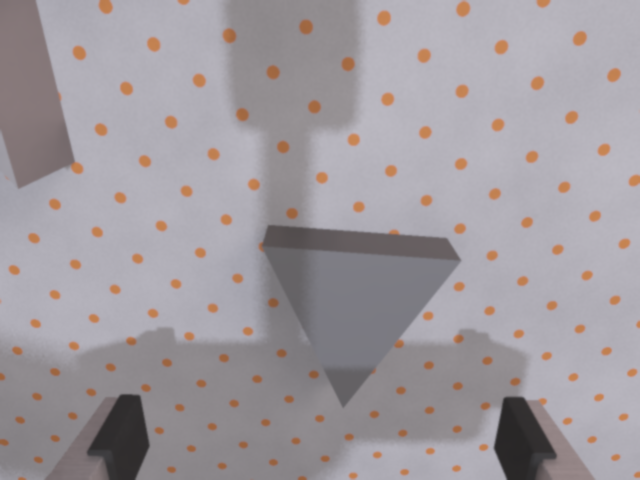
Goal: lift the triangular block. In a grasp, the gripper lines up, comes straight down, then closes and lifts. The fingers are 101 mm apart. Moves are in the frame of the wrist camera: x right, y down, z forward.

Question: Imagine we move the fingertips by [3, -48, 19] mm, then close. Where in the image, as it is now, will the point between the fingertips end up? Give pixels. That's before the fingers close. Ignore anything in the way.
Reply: [331, 253]

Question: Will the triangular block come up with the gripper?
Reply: Yes.
